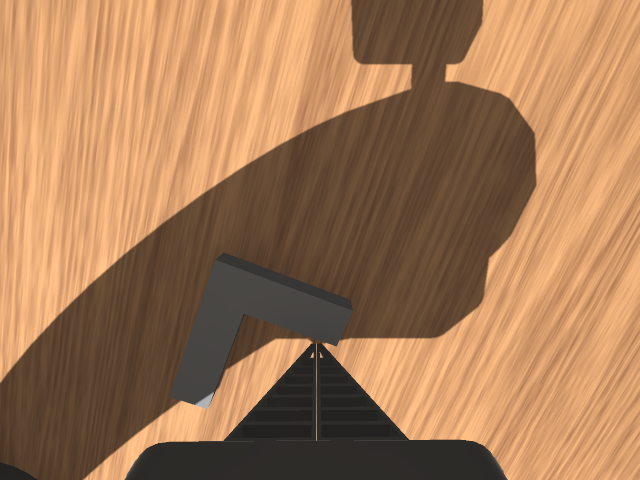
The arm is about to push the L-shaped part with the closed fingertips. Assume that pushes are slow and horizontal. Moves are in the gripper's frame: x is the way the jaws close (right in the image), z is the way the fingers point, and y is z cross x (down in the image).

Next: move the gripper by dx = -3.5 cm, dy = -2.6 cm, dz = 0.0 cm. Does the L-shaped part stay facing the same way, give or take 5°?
No
